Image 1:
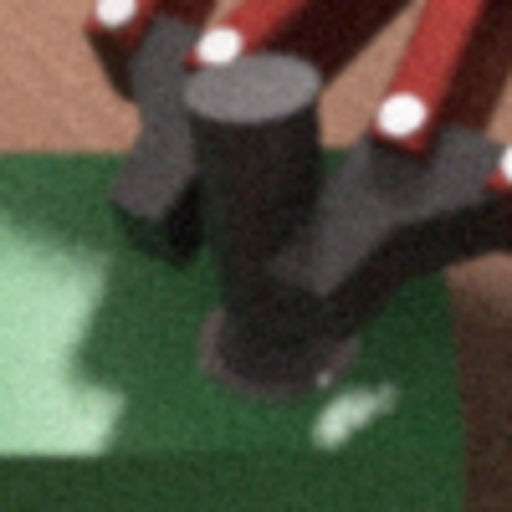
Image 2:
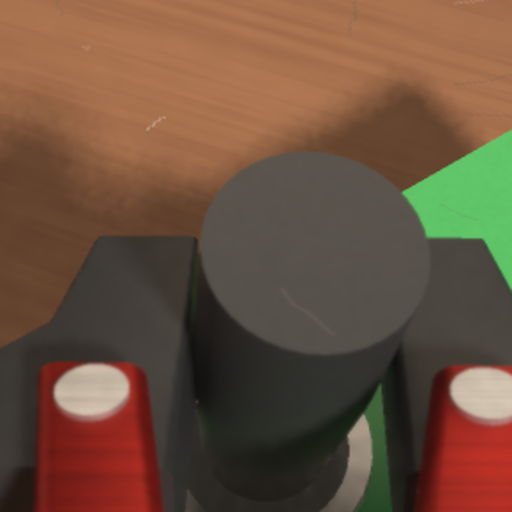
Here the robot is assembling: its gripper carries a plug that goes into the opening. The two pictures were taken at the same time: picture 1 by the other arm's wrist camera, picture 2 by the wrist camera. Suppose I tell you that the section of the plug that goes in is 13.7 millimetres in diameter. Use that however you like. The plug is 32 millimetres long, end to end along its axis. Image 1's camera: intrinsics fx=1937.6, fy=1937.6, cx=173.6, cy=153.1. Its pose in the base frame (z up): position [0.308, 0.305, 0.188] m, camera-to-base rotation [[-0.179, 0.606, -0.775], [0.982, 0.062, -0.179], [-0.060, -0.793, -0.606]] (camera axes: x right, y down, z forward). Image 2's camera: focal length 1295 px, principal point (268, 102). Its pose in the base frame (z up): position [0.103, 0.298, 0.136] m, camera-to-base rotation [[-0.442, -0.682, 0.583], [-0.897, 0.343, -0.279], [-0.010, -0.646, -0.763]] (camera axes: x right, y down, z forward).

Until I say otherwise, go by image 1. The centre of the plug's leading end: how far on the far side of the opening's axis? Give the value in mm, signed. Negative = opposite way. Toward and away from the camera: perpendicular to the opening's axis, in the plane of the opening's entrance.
0.0

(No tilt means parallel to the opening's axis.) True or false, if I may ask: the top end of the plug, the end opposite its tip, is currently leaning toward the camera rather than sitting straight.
False

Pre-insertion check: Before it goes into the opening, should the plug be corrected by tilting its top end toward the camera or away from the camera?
Its top end should be tilted 7° toward the camera.

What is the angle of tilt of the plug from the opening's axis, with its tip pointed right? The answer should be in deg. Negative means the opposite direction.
3

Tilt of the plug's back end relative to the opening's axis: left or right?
Left
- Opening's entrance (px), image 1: (276, 341)
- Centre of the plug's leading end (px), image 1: (275, 329)
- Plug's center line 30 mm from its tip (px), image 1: (252, 99)
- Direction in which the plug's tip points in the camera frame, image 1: [0.11, 0.86, 0.50]
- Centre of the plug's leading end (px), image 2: (264, 438)
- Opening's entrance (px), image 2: (263, 447)
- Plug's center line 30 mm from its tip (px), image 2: (312, 259)
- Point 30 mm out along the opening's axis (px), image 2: (258, 245)
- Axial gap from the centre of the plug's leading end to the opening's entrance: 1.8 mm
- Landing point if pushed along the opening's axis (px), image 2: (264, 447)
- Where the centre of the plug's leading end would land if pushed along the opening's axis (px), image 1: (275, 340)
